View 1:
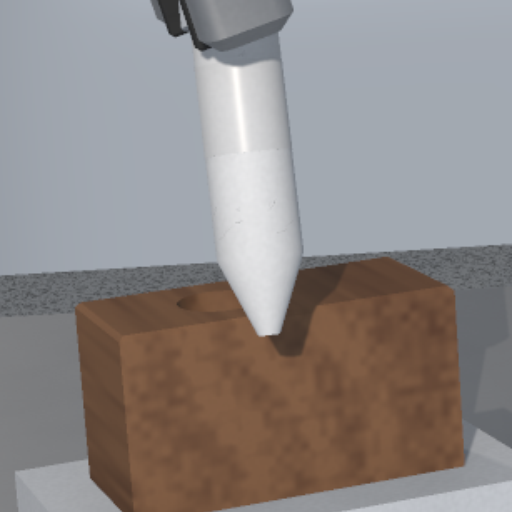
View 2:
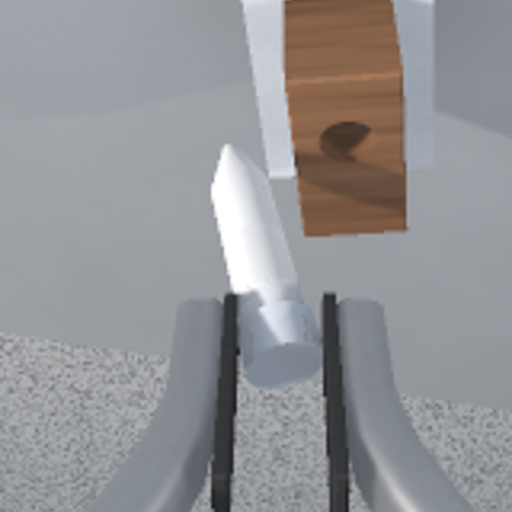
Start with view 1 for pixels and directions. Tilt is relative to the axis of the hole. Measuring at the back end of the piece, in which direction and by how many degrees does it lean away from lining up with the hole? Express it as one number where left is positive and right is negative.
+2°

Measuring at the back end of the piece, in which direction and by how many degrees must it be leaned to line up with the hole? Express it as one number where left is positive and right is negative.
-2°

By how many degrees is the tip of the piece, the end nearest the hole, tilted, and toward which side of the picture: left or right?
2° to the right

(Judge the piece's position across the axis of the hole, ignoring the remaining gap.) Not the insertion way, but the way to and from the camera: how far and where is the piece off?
22.8 mm too close to the camera

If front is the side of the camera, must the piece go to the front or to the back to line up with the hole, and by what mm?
To the back, 22.8 mm.

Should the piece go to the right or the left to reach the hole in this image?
The left

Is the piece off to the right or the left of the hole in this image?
The right

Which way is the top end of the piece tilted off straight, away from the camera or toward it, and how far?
Away from the camera, 13 degrees
